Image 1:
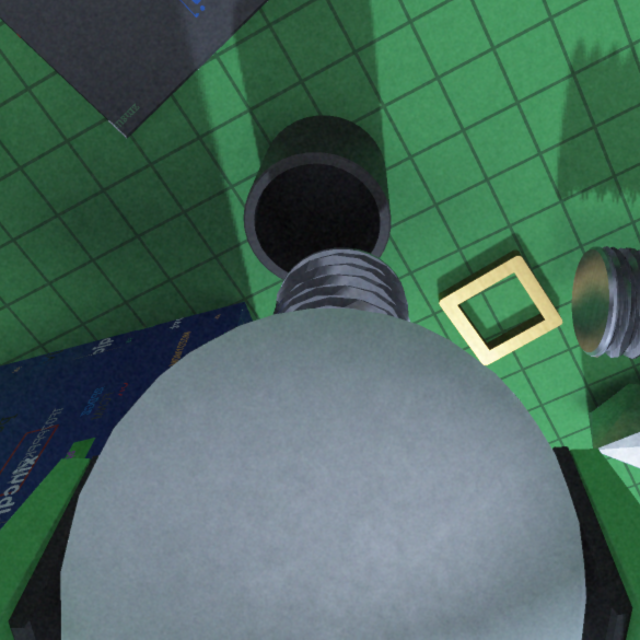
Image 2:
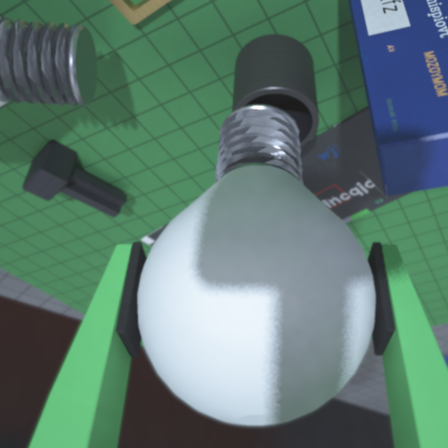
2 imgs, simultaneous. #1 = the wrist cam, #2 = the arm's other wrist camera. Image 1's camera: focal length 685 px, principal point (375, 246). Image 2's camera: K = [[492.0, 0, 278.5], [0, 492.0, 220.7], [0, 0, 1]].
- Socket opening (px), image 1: (317, 224)
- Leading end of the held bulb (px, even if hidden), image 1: (342, 303)
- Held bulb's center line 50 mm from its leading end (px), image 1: (332, 494)
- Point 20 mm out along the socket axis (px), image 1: (311, 266)
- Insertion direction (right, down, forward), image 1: [-0.02, -0.42, 0.91]
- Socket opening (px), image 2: (275, 123)
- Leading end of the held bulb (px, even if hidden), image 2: (259, 134)
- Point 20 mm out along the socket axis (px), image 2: (276, 164)
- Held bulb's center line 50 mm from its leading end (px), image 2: (258, 267)
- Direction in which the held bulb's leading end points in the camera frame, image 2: [-0.02, -0.80, 0.60]
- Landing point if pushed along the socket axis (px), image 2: (260, 100)
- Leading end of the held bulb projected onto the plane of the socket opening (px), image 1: (344, 266)

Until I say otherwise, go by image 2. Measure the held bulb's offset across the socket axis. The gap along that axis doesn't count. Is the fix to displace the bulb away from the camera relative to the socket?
Yes

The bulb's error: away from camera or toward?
Toward the camera.
